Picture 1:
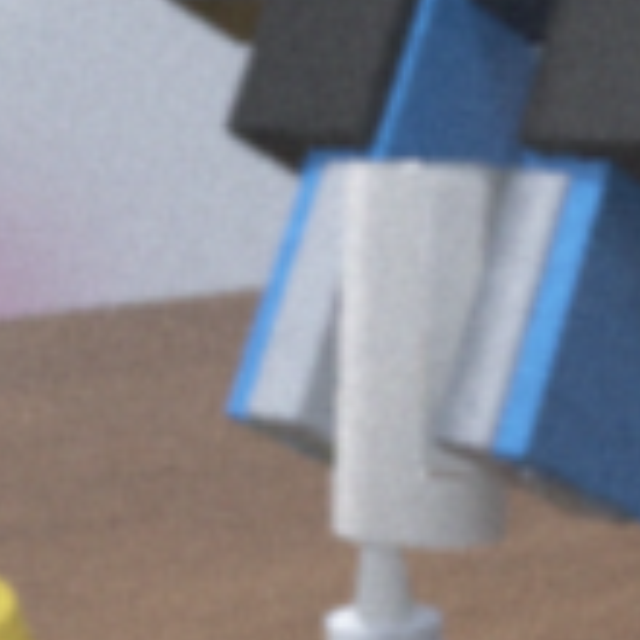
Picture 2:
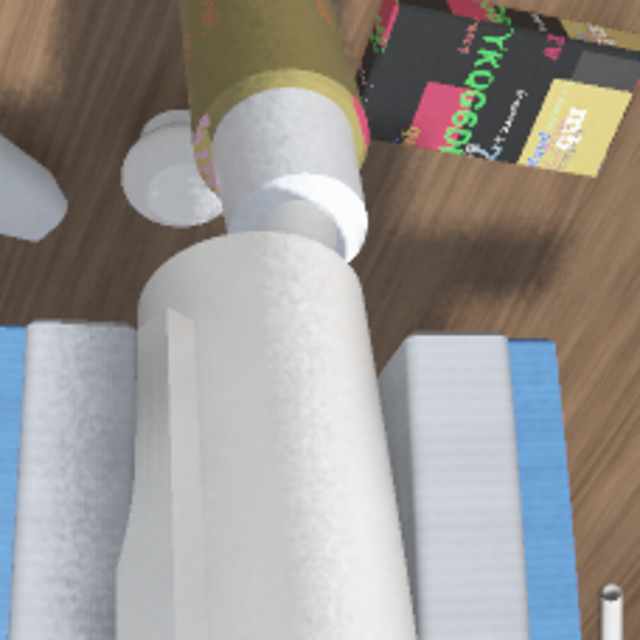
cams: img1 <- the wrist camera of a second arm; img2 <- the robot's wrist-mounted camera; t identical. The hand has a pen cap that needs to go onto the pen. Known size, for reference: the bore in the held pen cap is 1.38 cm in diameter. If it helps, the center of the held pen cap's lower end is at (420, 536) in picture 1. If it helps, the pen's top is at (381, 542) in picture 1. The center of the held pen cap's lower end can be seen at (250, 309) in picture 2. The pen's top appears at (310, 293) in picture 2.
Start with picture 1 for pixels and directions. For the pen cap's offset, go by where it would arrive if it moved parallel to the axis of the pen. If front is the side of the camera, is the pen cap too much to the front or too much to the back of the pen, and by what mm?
Too much to the front, 2.7 mm.
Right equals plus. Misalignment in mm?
4.0 mm
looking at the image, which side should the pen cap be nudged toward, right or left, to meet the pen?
left
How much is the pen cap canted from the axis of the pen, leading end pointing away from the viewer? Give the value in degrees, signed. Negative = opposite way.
-4
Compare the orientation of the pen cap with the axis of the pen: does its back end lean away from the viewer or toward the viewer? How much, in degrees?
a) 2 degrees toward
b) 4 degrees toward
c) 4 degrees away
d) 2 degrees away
c
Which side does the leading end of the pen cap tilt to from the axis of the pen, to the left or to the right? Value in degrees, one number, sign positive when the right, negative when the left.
-5
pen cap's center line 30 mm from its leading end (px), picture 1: (431, 242)
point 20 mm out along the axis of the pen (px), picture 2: (343, 479)
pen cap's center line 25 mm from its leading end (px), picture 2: (272, 579)
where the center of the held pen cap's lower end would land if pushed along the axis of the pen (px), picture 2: (249, 300)
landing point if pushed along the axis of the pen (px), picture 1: (420, 546)
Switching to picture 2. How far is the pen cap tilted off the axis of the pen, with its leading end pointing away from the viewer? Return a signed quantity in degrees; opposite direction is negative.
-6
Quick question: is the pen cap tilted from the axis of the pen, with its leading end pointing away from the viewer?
no
